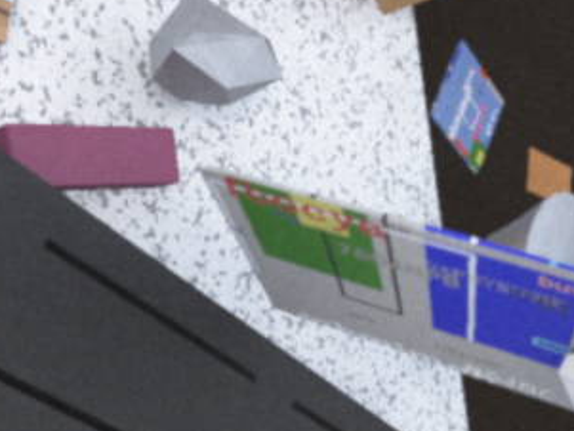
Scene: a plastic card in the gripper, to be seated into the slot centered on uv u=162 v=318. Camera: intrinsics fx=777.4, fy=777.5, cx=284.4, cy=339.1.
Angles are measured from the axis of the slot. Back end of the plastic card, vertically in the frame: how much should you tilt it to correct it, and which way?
21°, up
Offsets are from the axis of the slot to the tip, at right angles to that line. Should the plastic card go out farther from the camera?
No
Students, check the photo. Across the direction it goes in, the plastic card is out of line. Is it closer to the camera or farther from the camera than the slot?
Farther
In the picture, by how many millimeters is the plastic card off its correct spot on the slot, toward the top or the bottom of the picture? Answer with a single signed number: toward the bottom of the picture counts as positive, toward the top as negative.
-12.2 mm
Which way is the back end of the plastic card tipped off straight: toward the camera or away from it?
The back end is tipped away from the camera.
